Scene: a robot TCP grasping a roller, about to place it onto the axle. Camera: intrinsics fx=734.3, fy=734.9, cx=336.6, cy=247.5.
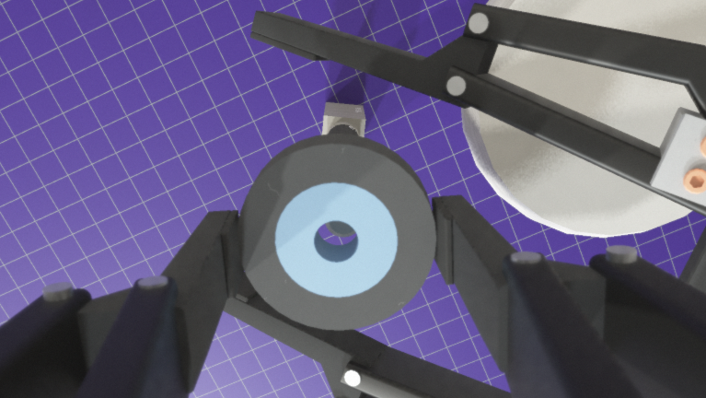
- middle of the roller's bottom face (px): (338, 225)
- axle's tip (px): (343, 220)
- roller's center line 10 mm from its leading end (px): (336, 240)
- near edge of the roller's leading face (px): (337, 132)
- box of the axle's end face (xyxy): [328, 206, 358, 234]
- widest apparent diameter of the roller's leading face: 187 px
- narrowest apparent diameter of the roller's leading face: 176 px
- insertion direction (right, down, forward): [0.01, -0.32, 0.95]
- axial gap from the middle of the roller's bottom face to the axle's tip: 5.4 mm
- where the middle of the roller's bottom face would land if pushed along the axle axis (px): (338, 218)

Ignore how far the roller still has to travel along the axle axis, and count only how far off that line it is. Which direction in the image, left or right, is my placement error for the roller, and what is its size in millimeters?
Left, 1.3 mm

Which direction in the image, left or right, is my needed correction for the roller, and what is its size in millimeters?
Right, 1.3 mm

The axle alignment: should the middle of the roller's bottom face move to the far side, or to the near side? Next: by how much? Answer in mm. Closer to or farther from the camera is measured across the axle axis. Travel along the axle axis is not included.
0.3 mm to the far side

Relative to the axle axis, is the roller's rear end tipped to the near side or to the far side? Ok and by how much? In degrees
3° to the far side

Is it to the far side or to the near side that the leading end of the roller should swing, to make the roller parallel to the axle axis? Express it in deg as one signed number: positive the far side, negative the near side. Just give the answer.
3

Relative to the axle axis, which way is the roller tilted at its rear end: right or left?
left

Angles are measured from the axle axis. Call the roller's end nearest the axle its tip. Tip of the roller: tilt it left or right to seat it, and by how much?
Left by 2°
